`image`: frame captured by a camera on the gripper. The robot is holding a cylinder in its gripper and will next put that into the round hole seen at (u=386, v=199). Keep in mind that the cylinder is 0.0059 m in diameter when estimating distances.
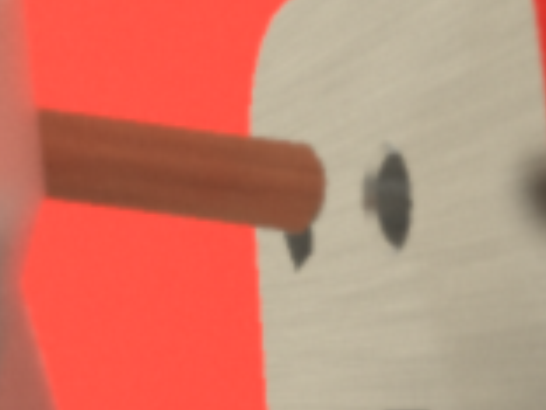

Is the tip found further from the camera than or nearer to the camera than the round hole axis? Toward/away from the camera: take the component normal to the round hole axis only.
Nearer
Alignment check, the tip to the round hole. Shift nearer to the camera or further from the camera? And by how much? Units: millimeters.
Further, 6.0 mm
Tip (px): x=314, y=189
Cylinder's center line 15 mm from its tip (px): x=90, y=159
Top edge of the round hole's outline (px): x=385, y=151
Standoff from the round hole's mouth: 7.6 mm
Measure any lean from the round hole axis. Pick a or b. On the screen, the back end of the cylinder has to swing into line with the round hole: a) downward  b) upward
a
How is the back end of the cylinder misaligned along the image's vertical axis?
Tilted up
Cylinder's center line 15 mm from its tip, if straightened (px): x=90, y=182
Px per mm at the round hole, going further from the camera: 6.2
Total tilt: 6.0 degrees
